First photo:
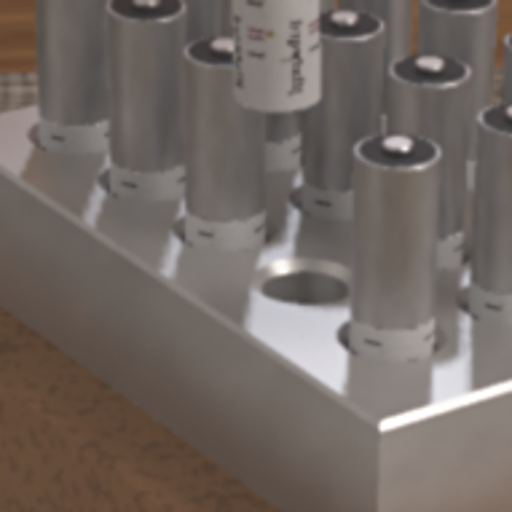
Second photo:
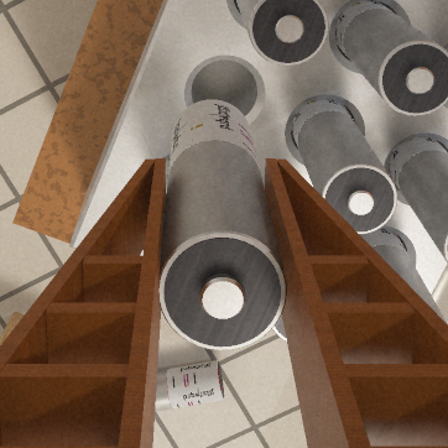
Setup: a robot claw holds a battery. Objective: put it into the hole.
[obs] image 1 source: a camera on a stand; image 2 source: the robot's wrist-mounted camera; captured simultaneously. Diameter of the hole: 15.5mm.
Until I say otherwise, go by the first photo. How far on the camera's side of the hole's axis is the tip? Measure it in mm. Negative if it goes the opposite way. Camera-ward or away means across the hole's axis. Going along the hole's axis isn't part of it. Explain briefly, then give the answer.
The first photo: tip at x=278, y=98, hole at x=305, y=281
The second photo: tip at x=211, y=136, hole at x=224, y=94
Let g be the gap along the axis, d the offset away from the first photo's camera, and s the offset to the right in the first photo
s ≈ -5.1 mm
In the first photo it looks 30.2 mm out along the axis: 0.9 g + 0.43 d = 30.2
In the second photo it looks -3.5 mm across the axis (right is positive): 0.91 d + 0.41 s = -3.5
Solving: g = 34.3 mm, d = -1.5 mm
So: +1.5
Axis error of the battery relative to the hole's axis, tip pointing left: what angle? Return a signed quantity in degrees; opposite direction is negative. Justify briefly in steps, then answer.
Tip at x=278, y=98
10 mm back along its center line: x=276, y=40
If it were straight, that would be at x=278, y=40
The difference has a component of 2.4 px left
At about 6.06 px/mm, that's 2.4 / 6.06 = 0.4 mm
Its tail end leans asin(0.4 / 10) = 2° that way, so its tip points right
So: -2
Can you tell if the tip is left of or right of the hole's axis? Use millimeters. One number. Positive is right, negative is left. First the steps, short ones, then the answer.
Tip at x=278, y=98, hole at x=305, y=281
Gap along the axis ≈ 34.1 mm
Pushed straight in, it lands at x=276, y=285
Its miss has a component of 29.4 px left
Scale that way ≈ 5.77 px/mm
Offset = 29.4 / 5.77 = 5.1 mm
So: -5.1
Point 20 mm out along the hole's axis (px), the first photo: x=307, y=173
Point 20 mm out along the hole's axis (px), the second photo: x=229, y=125
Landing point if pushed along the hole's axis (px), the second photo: x=206, y=80
